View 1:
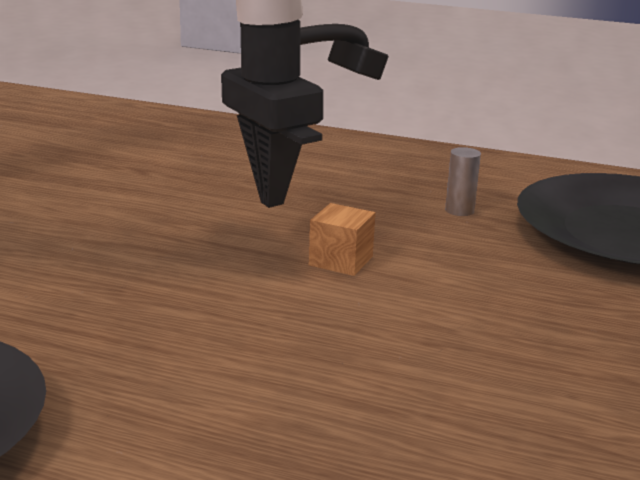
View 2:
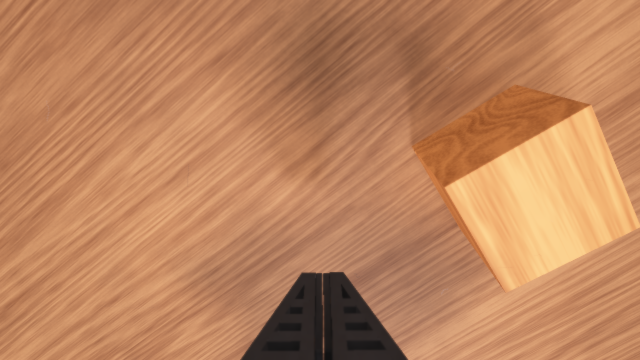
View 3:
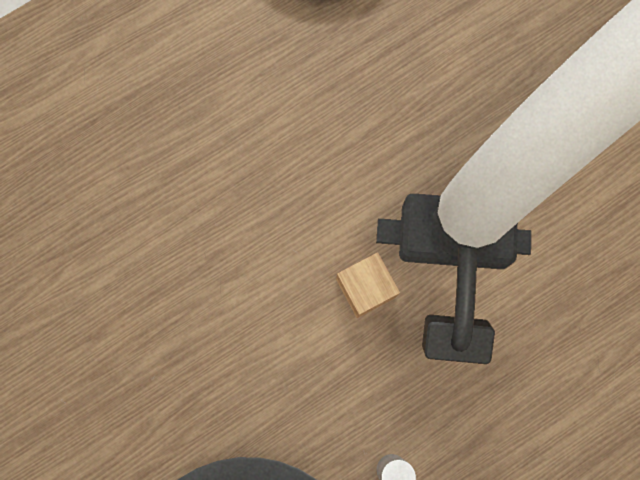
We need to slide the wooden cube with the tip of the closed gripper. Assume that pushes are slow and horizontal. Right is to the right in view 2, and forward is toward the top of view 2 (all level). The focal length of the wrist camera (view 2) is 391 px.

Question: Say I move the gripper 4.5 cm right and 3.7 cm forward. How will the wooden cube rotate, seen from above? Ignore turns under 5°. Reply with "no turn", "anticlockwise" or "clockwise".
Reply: clockwise

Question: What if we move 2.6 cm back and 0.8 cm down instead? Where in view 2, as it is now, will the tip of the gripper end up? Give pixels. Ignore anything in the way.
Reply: (321, 337)

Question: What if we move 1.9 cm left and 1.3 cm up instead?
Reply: (258, 319)

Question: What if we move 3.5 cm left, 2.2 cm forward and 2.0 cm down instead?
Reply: (223, 203)

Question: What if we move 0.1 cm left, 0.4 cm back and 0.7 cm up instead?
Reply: (318, 315)
